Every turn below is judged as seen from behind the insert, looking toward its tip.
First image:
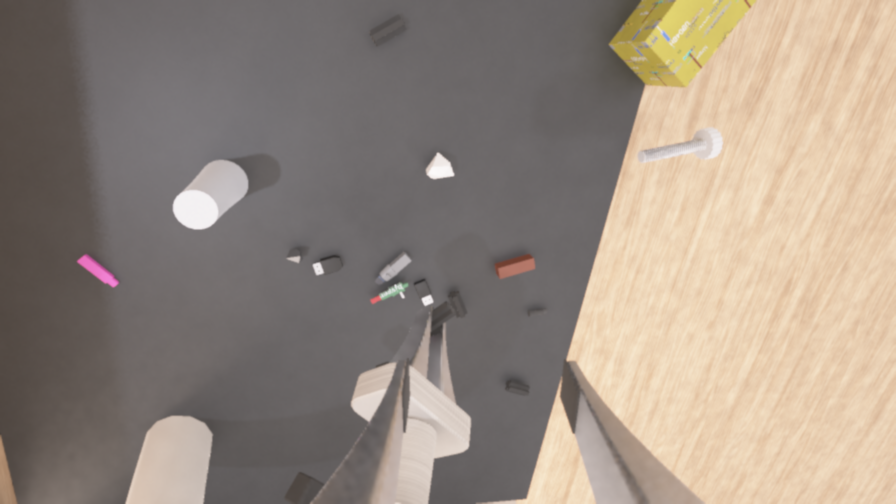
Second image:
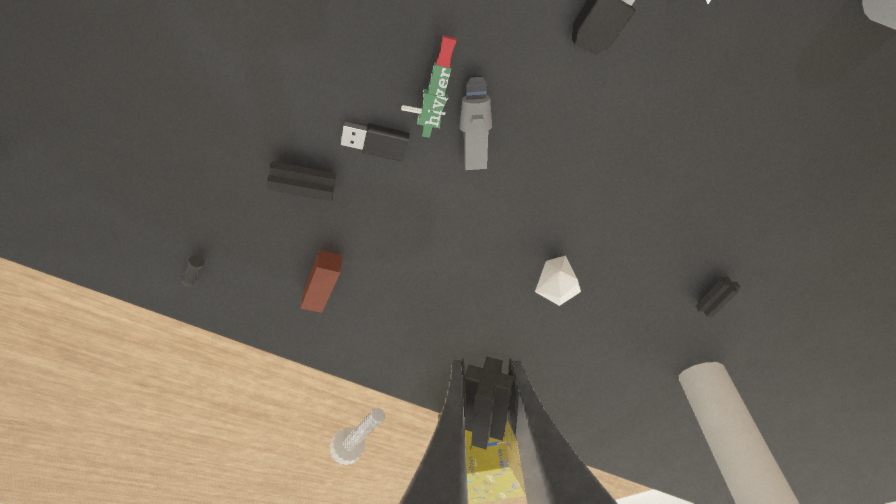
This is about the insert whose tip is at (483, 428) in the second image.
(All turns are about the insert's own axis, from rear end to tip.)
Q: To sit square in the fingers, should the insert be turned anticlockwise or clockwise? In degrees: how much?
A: Anticlockwise, 17°
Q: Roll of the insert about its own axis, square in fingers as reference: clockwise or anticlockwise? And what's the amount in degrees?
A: Clockwise, 17°
